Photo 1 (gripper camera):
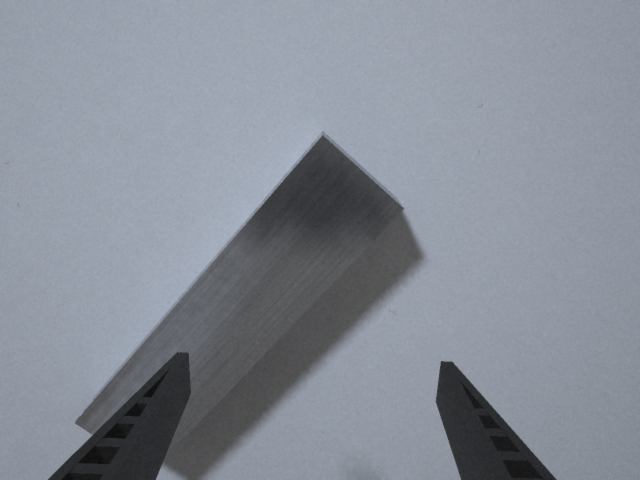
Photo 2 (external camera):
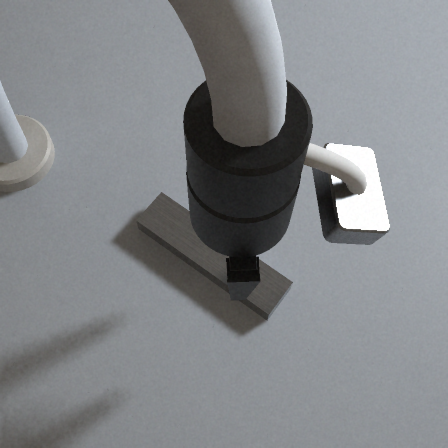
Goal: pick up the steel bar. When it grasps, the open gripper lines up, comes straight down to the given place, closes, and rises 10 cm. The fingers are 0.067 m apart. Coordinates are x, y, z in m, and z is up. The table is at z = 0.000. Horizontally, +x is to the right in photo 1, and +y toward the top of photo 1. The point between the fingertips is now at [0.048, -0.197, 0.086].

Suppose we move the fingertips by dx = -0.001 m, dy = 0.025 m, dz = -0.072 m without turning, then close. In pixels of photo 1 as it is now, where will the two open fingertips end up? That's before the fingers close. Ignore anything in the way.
[232, 217] and [399, 223]

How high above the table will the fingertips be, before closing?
0.013 m

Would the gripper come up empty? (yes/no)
yes
